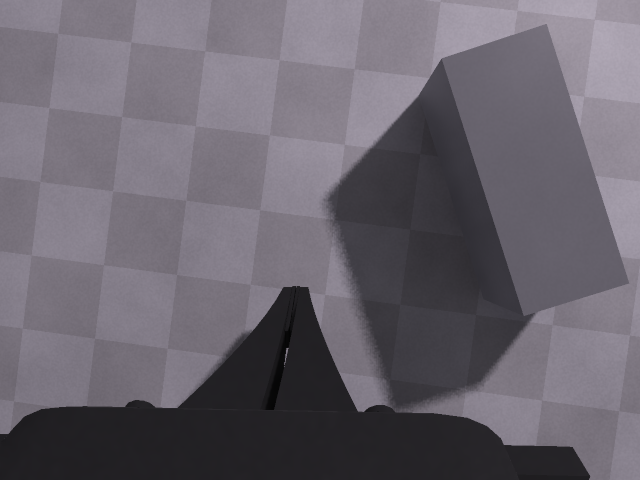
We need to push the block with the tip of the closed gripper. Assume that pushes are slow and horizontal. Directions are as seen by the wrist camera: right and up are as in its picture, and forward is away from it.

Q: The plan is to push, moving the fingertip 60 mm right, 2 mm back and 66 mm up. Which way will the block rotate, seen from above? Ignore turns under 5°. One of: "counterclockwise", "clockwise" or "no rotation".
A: clockwise
